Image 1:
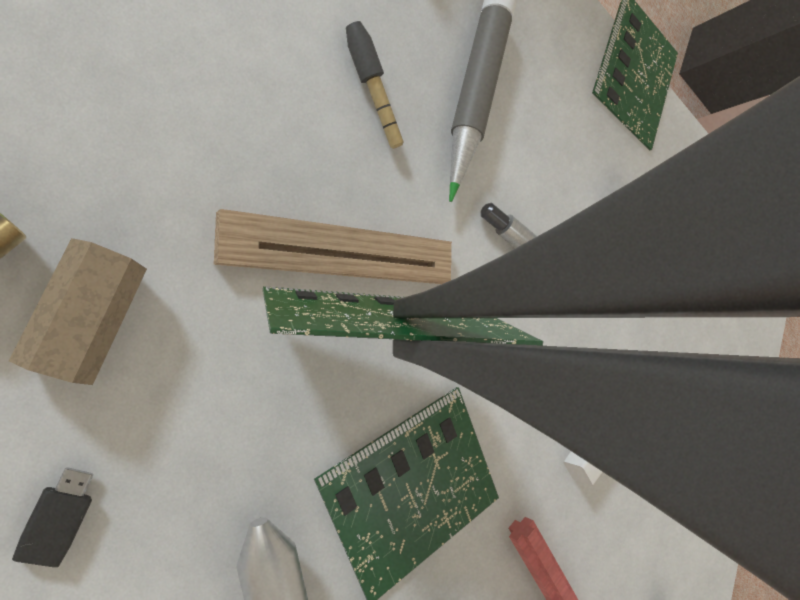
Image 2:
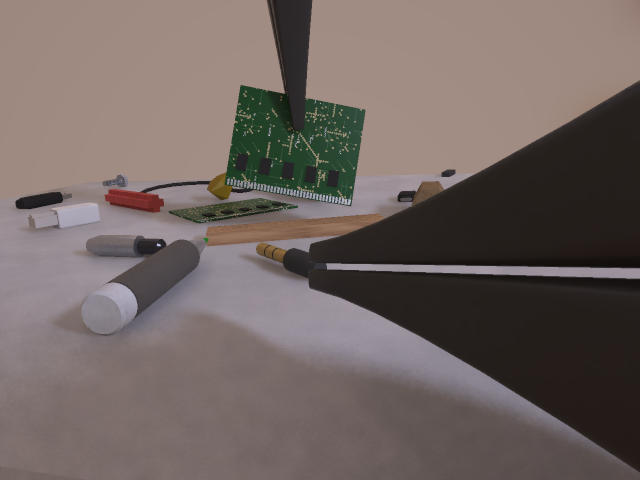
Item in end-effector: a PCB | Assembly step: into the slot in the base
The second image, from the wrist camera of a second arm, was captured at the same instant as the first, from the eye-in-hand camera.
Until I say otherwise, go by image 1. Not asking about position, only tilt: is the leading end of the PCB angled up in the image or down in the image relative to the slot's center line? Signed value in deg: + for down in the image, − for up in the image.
-10

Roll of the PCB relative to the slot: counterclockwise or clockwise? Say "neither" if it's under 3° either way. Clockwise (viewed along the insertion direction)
neither

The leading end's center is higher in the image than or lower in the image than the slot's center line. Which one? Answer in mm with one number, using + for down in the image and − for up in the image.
16.3

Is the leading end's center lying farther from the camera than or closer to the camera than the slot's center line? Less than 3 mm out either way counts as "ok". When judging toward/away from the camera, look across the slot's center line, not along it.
Closer

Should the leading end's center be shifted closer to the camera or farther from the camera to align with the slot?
Farther

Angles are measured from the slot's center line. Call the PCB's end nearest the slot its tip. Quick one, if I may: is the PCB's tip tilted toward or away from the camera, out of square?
Away

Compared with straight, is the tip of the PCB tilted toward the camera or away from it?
The tip is tilted 17° away from the camera.
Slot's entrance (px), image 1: (355, 255)
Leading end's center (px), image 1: (368, 295)
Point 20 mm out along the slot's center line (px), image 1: (379, 249)
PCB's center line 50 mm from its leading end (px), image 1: (406, 328)
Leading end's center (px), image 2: (288, 195)
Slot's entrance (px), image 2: (291, 222)
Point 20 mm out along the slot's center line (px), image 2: (289, 188)
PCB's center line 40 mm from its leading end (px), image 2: (298, 131)
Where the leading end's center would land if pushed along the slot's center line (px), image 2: (290, 217)
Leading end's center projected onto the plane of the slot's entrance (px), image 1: (352, 297)

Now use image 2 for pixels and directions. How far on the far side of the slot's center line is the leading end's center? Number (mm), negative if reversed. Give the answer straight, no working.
16.9
